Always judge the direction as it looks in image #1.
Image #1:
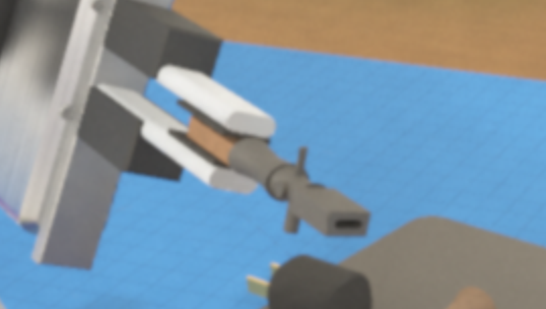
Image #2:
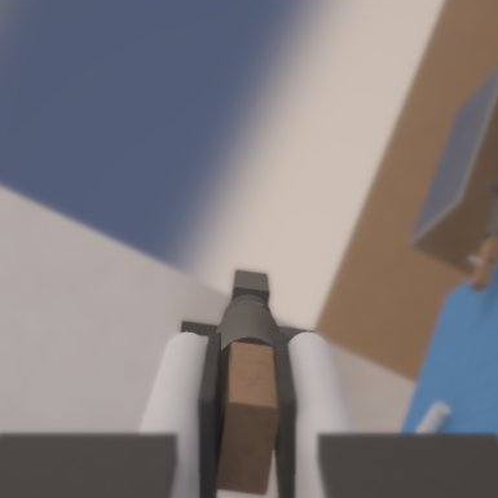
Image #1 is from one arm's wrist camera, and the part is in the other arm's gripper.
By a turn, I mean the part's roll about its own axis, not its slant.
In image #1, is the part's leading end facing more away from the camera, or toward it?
toward
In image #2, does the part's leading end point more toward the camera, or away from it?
away
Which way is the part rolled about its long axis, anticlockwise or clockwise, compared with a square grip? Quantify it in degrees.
8 deg anticlockwise
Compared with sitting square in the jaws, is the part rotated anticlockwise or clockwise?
anticlockwise
